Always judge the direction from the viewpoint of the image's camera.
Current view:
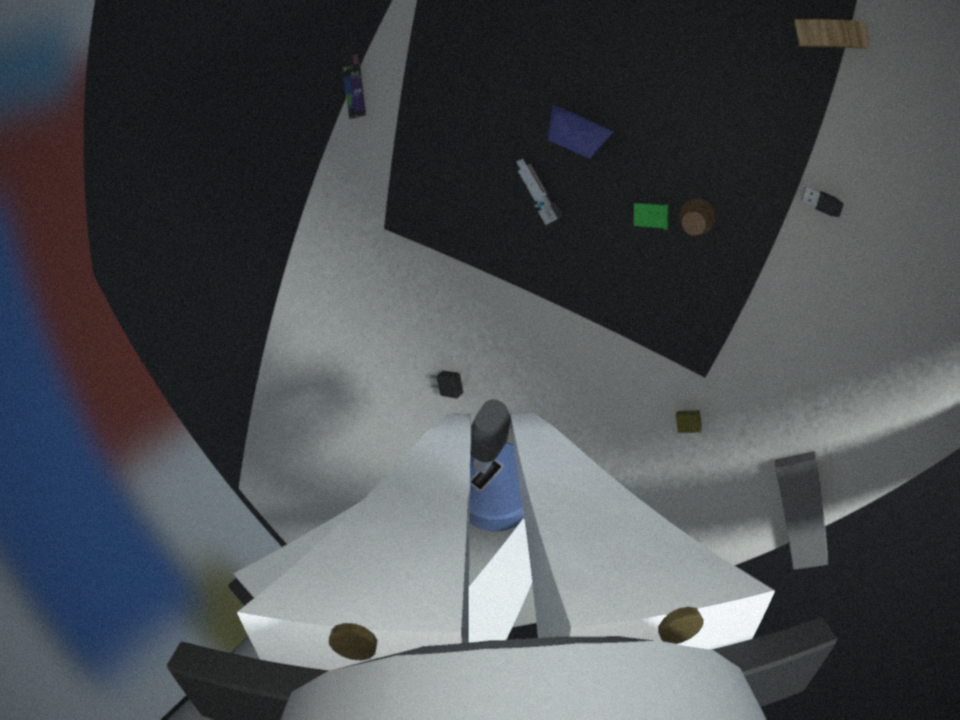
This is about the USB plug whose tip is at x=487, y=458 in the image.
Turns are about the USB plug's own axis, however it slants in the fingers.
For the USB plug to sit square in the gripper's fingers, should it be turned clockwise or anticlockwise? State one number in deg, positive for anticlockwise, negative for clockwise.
+31
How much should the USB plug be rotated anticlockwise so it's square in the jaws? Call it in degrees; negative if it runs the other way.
+31
